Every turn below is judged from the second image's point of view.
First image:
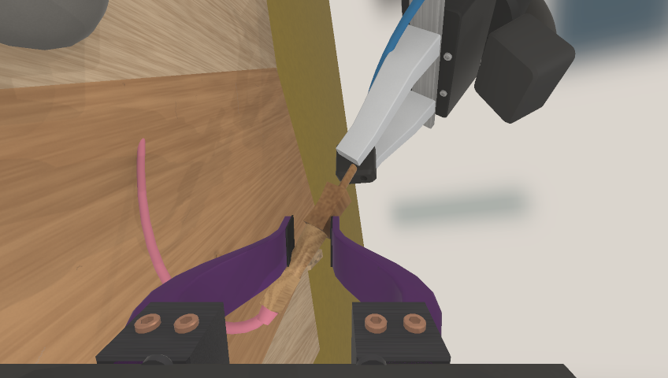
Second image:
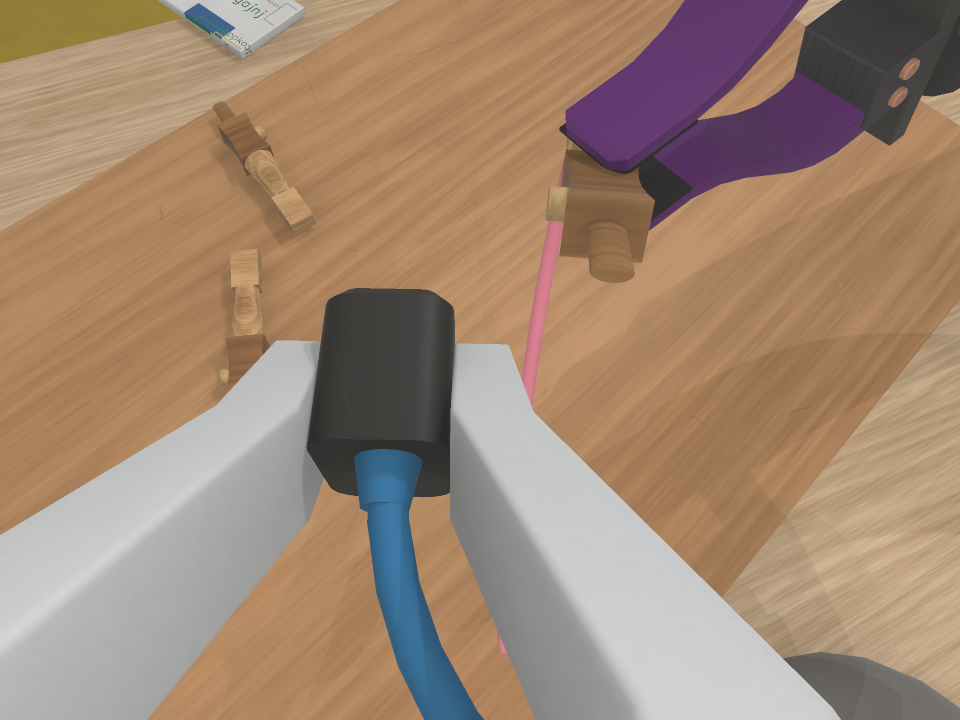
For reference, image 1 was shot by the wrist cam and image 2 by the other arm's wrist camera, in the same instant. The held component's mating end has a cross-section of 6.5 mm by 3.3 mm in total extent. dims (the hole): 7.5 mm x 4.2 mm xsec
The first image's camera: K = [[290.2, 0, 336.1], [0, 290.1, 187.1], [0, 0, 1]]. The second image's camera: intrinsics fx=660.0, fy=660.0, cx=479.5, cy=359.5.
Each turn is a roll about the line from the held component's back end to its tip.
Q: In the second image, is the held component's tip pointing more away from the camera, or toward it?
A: Toward

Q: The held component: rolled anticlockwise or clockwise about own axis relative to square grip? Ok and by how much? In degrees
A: 15° clockwise

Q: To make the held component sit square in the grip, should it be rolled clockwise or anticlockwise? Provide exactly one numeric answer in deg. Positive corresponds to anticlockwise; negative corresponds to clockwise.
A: 15
